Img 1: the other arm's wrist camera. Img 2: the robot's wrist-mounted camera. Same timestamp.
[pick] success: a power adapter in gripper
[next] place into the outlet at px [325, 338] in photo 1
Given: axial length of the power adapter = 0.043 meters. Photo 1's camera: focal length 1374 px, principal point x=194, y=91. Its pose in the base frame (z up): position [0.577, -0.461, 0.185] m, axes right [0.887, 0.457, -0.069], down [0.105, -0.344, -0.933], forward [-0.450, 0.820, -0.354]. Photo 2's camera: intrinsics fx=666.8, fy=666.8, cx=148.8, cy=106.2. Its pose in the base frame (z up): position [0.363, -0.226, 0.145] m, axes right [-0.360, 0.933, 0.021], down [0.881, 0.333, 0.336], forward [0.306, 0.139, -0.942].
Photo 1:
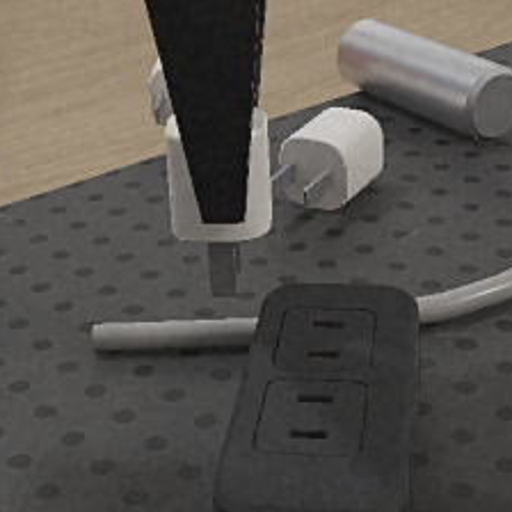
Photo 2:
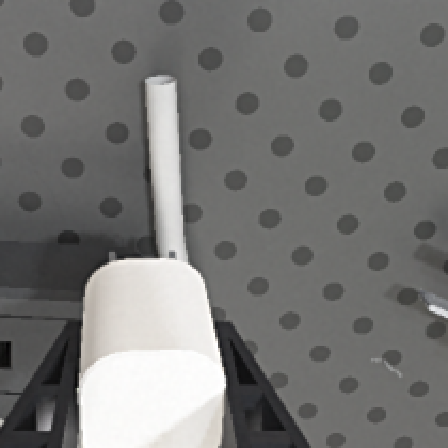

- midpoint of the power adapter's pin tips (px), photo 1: x=227, y=284
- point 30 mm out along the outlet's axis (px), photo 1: x=320, y=219
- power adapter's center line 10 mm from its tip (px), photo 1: x=224, y=247
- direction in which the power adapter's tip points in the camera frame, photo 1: [0.07, 0.94, 0.33]
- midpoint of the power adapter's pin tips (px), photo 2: x=141, y=263
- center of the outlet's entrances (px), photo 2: x=33, y=356
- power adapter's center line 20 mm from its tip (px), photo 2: x=146, y=322
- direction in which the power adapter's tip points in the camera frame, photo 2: [-0.05, -0.33, 0.94]
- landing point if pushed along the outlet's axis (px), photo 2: x=141, y=262
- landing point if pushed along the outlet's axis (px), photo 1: x=227, y=285
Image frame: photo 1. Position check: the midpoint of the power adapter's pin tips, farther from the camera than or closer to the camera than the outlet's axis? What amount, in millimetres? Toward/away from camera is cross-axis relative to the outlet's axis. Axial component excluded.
27 mm farther
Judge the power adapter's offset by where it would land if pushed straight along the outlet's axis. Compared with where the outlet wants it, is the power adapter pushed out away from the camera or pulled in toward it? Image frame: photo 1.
Pushed out
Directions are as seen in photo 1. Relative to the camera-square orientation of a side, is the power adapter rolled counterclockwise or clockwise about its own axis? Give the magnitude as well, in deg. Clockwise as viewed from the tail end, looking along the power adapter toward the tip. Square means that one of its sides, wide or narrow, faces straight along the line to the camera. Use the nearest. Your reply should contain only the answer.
7° clockwise
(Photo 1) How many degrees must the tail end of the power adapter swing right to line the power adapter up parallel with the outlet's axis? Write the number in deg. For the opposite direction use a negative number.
0
